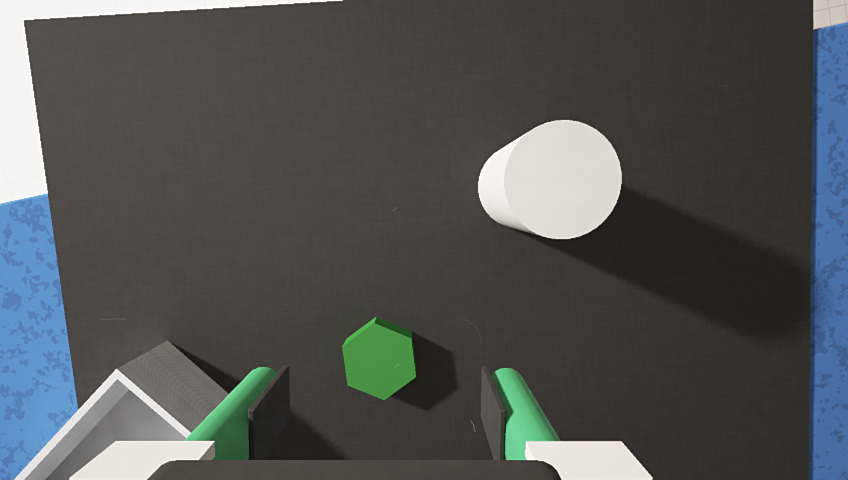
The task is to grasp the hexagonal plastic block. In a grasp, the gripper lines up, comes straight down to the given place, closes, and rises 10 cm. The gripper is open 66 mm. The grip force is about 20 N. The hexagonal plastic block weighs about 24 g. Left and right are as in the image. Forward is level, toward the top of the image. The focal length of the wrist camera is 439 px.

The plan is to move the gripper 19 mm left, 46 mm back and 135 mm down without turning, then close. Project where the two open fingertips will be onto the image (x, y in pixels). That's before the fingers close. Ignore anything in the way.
(322, 371) and (422, 371)

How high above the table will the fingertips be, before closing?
7 mm

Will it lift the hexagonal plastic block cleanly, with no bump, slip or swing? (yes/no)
yes

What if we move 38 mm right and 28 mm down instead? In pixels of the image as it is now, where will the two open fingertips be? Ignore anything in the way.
(402, 361) and (562, 361)

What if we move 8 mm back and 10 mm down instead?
(298, 400) and (476, 401)

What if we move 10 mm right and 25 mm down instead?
(333, 363) and (497, 364)

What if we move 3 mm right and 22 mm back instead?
(300, 452) and (488, 452)

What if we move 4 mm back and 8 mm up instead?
(283, 412) and (484, 412)

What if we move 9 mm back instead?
(290, 415) and (480, 415)

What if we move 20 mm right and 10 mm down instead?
(352, 378) and (530, 379)

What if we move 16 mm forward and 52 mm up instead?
(222, 418) and (515, 419)
